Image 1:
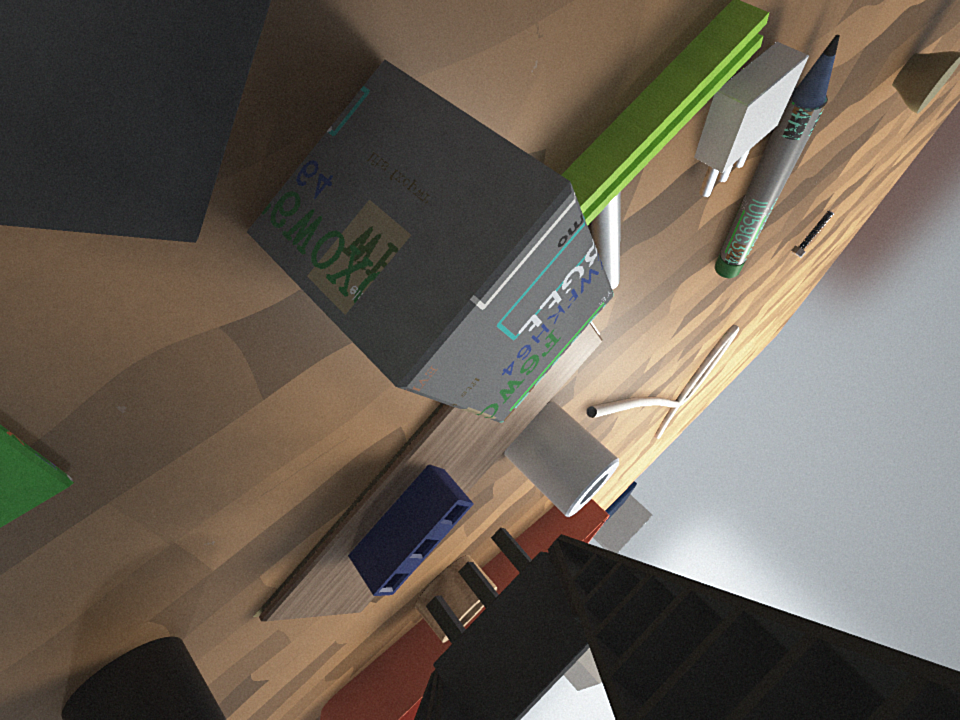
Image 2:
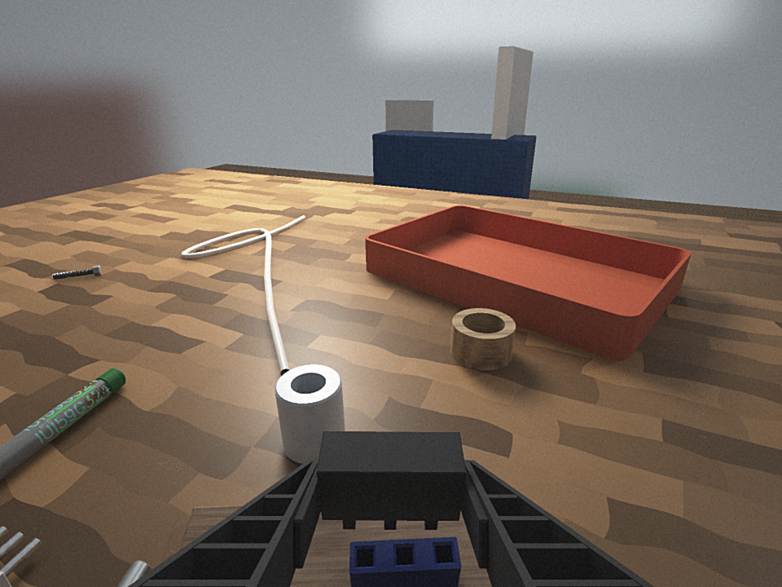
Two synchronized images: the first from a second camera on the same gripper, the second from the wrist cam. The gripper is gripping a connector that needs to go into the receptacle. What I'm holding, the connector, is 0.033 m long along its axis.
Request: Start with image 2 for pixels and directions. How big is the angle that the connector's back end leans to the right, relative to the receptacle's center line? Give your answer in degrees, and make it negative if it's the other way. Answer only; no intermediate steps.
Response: 0.7

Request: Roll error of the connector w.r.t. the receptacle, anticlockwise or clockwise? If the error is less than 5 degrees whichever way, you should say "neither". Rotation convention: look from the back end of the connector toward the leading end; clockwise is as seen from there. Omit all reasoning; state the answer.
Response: neither

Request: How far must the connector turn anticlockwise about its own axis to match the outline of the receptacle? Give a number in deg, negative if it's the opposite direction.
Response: 2.6

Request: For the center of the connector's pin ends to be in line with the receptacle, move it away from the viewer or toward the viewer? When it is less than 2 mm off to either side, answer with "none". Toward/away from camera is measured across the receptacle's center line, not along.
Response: Toward

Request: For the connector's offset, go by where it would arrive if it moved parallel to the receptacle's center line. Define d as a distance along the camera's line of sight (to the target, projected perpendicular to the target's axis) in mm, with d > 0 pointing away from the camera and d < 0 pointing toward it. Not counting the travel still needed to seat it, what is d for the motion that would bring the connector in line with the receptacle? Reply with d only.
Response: -4.0

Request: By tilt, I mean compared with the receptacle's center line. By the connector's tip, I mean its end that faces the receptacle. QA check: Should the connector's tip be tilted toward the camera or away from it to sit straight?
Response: The tip should be tilted 2.4° away from the camera.

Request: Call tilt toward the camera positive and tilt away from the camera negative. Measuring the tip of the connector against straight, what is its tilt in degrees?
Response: +2.4°

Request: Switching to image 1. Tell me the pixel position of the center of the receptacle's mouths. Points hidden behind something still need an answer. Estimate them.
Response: (424, 548)

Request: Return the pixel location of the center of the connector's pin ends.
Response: (465, 566)

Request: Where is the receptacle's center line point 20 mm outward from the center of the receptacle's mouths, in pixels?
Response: (471, 612)

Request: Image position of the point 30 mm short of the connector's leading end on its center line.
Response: (545, 670)

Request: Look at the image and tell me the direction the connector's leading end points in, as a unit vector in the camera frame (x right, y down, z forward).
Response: [-0.62, -0.60, 0.50]

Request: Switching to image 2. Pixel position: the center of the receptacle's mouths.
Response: (404, 554)

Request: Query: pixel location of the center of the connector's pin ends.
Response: (390, 523)

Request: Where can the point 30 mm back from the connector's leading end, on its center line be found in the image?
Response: (391, 458)

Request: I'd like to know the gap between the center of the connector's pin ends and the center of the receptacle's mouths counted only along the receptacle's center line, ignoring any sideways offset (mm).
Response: 9.9 mm

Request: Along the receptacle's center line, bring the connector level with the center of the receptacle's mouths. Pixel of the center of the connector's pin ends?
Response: (390, 540)

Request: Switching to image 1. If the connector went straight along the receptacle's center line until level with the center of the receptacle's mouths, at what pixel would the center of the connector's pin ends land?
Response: (443, 537)
